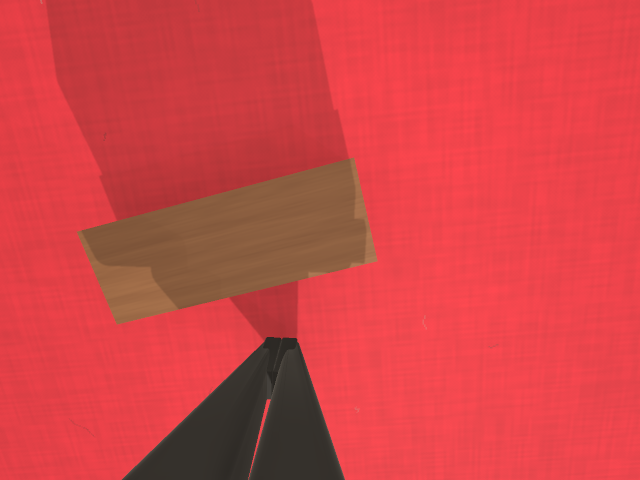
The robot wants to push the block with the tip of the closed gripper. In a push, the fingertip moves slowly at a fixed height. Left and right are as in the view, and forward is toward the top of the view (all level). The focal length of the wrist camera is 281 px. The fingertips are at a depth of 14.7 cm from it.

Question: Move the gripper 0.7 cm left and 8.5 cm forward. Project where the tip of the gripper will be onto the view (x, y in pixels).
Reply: (260, 184)

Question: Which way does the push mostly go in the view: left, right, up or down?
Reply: up

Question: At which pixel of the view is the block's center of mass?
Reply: (237, 240)

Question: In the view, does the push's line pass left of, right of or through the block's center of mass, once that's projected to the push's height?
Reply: Right of it

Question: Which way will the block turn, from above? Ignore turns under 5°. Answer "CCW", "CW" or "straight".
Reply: CCW
